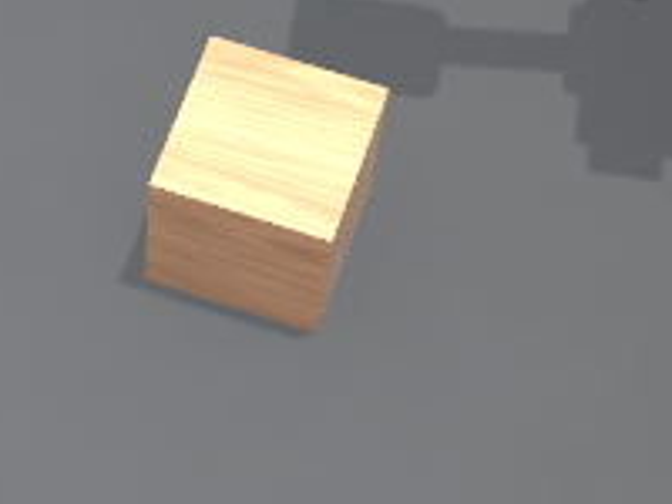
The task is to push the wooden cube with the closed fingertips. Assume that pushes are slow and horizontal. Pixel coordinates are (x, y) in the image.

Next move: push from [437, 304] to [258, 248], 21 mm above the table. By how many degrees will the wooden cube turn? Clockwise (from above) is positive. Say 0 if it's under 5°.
31
